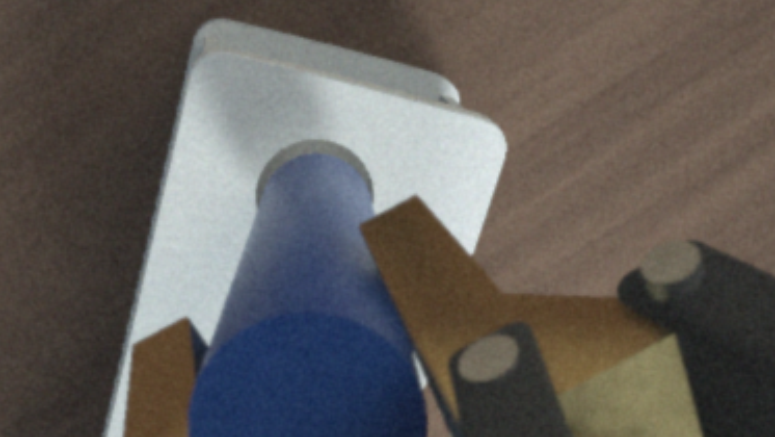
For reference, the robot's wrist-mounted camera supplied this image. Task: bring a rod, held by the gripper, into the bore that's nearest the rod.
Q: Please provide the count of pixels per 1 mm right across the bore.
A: 5.5
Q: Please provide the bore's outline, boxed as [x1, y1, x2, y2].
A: [255, 139, 373, 253]
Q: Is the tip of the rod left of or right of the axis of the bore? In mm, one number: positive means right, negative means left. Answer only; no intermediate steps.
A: -0.3
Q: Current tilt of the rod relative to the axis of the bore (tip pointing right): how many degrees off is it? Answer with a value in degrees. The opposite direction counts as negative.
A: +3
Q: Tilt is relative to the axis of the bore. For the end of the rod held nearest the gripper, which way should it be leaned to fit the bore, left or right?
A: right
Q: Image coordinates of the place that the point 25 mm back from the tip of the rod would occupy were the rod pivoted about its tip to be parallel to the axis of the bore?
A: [331, 260]
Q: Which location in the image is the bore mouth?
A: [314, 197]
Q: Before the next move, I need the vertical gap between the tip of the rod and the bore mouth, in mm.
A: 6.3
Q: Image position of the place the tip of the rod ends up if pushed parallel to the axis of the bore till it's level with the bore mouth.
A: [313, 197]
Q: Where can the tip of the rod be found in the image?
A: [316, 208]
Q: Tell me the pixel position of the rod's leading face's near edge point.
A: [301, 155]
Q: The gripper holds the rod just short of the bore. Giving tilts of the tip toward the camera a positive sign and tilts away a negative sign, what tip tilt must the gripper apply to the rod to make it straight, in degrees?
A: +9°
